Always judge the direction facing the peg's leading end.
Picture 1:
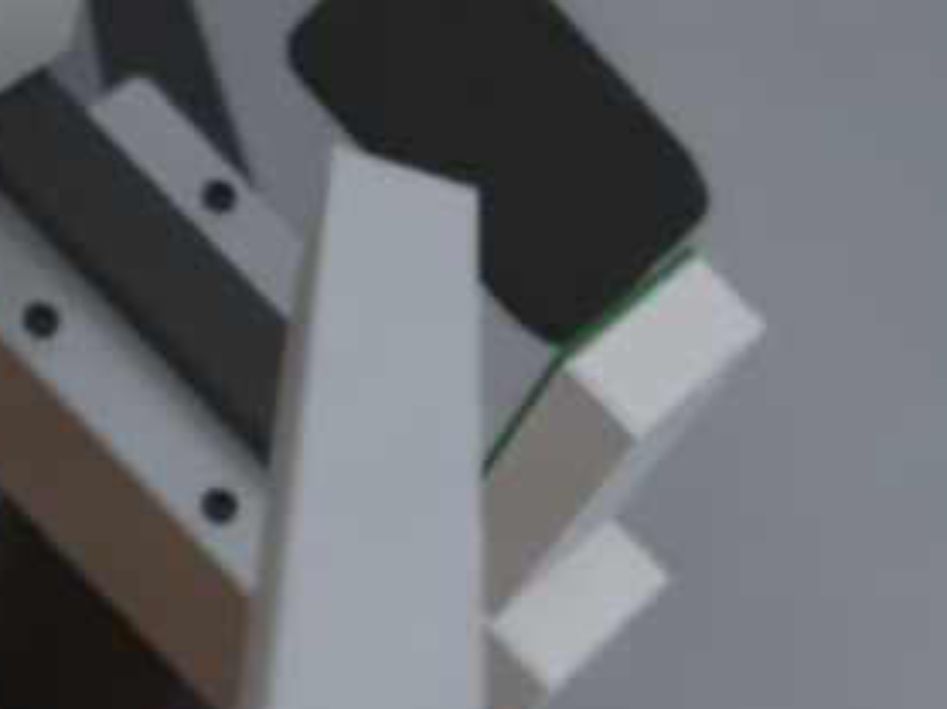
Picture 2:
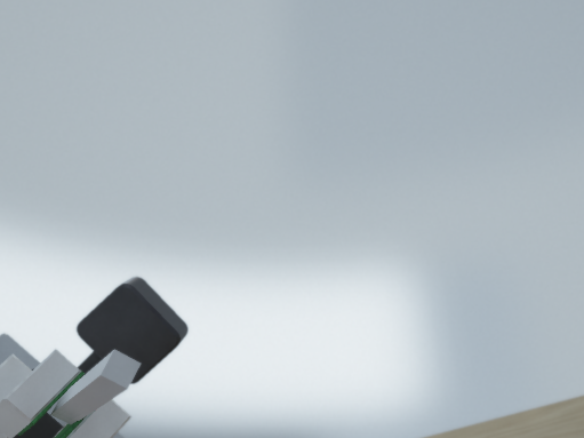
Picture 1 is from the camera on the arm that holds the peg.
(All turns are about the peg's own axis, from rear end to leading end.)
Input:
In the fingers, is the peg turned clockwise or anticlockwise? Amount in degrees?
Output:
Anticlockwise, 15 degrees

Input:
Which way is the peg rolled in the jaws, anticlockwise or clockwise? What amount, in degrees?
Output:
Anticlockwise, 15 degrees

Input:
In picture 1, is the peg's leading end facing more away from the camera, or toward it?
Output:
Away
